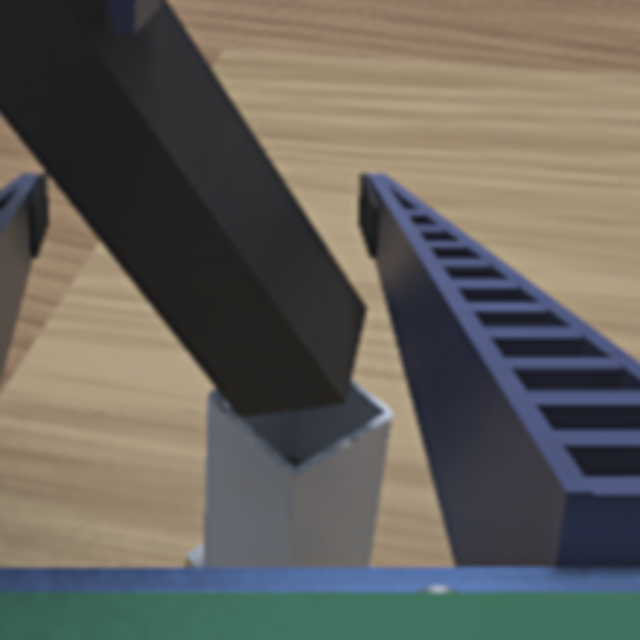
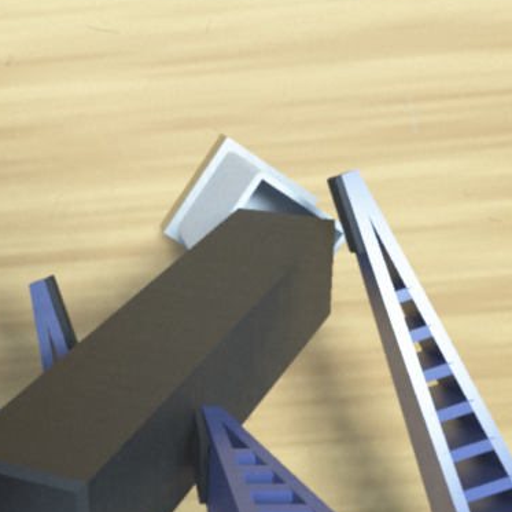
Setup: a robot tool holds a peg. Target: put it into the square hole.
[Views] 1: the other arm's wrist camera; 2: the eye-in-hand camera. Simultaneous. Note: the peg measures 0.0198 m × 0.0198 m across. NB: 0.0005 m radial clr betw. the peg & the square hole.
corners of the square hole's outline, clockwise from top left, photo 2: [262, 178], [343, 233], [284, 315], [204, 263]
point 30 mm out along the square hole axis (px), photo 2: [304, 278]
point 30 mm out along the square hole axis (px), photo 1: [311, 259]
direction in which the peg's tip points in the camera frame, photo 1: [0.51, 0.74, 0.43]
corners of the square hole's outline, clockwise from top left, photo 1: [213, 393], [303, 345], [386, 411], [294, 468]

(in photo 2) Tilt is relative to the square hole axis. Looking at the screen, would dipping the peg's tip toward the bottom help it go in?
Yes

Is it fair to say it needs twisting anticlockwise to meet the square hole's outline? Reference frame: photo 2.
No

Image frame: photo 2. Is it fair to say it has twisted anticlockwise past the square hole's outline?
Yes
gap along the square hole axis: 0.0088 m

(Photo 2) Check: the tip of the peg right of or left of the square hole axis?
right

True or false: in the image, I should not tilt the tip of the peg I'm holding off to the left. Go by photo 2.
False

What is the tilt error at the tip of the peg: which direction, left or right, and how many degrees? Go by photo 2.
Right, 30°
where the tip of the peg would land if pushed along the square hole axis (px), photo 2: [277, 250]
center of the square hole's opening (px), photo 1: [299, 402]

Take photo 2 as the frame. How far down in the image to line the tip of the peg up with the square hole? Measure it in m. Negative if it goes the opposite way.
-0.0006
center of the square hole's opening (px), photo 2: [273, 248]
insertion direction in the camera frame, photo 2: [-0.04, -0.29, 0.96]
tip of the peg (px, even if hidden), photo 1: [307, 366]
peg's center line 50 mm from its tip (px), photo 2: [186, 362]
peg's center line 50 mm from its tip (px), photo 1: [145, 141]
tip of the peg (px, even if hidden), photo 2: [286, 259]
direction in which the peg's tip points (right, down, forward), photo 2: [0.46, -0.42, 0.78]
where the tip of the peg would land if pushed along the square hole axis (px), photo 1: [303, 406]

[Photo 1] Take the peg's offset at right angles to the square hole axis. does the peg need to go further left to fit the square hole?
yes

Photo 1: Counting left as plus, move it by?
0.8 mm

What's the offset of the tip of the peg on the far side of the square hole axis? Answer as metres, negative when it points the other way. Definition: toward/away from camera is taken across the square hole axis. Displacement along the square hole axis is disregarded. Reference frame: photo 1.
-0.0007

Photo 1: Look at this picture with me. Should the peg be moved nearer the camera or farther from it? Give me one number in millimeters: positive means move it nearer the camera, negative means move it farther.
-0.7 mm
